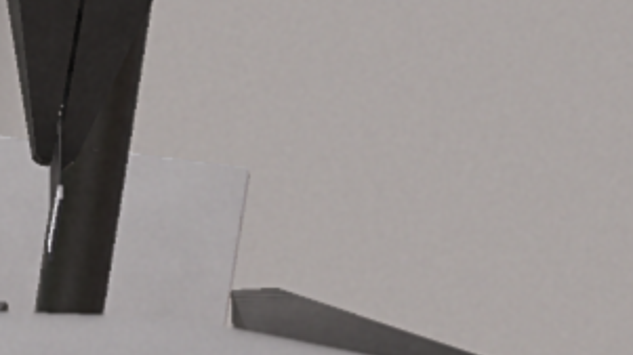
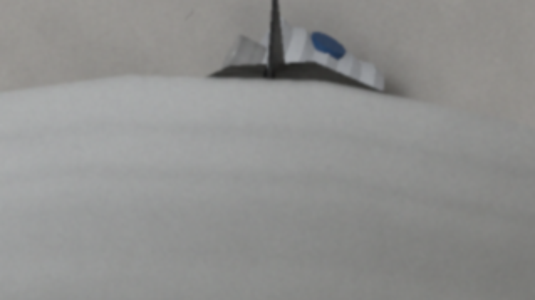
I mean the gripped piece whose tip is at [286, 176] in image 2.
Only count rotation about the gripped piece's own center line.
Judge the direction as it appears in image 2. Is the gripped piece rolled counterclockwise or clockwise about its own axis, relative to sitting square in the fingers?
clockwise
